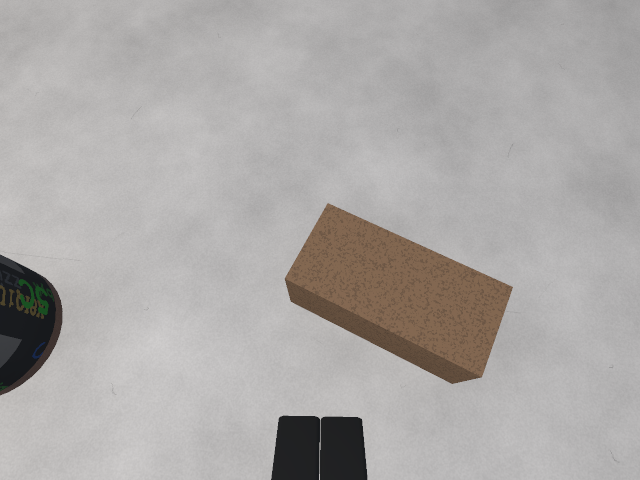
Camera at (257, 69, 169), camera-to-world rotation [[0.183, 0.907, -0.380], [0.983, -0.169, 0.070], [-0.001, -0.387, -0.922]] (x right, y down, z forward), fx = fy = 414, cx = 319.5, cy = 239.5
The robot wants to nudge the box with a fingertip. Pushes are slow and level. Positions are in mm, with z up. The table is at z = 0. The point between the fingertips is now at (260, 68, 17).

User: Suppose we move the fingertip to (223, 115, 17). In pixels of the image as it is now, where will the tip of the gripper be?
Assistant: (426, 293)

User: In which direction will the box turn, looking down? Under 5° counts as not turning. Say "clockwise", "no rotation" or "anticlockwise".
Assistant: anticlockwise

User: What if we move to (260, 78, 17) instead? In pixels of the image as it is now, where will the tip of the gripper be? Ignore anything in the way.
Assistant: (349, 417)

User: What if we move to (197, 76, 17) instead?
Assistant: (312, 247)

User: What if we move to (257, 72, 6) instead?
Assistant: (329, 412)
